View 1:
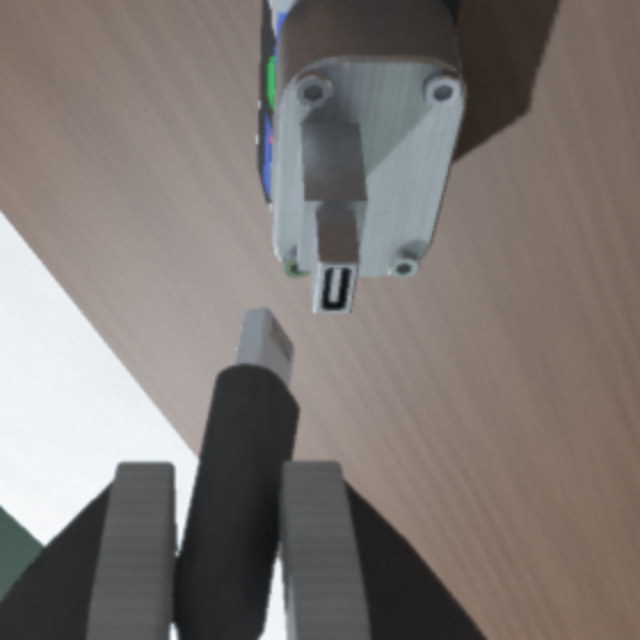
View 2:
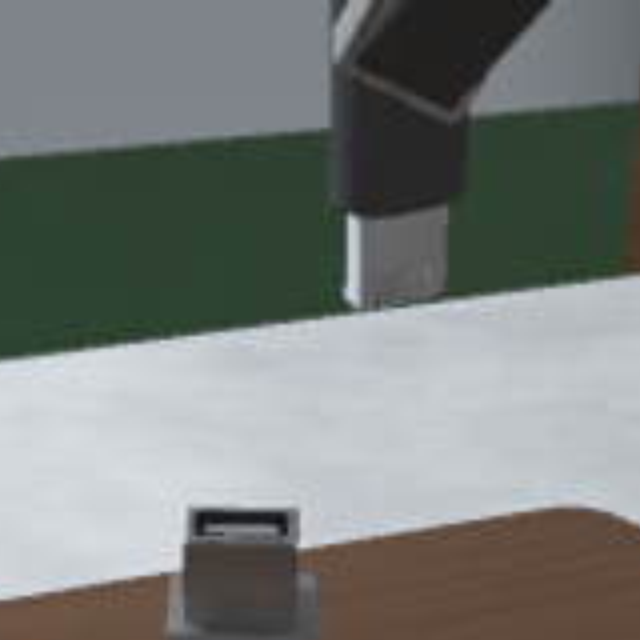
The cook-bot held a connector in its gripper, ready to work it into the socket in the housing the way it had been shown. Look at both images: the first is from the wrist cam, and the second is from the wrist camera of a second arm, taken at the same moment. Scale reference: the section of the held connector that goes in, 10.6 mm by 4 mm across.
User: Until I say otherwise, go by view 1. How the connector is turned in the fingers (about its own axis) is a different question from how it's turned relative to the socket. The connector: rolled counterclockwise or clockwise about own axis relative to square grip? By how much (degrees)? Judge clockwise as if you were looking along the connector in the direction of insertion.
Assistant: counterclockwise, 26°
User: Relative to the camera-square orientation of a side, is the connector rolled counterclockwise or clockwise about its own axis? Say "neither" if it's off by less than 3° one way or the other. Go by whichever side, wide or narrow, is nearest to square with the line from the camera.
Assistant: counterclockwise
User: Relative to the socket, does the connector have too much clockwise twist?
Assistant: No.
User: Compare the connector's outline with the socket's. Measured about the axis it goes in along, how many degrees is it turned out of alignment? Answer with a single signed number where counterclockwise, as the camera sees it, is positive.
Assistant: +26 degrees
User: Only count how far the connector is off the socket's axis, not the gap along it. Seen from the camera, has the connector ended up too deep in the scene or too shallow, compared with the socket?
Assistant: Too shallow
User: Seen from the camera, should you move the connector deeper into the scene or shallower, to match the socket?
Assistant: Deeper
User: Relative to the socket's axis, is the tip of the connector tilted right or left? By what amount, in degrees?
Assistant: right, 10°
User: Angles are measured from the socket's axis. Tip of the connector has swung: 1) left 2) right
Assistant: 2
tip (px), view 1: (270, 329)
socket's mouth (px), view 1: (335, 289)
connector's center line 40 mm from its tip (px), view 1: (223, 584)
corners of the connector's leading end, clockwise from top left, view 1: (243, 309), (268, 305), (297, 349), (272, 352)
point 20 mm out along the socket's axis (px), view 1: (343, 383)
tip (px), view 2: (395, 295)
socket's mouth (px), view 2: (241, 524)
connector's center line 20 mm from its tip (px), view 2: (399, 112)
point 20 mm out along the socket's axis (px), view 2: (241, 380)
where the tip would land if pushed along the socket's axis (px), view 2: (384, 458)
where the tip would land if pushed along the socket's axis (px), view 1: (267, 219)
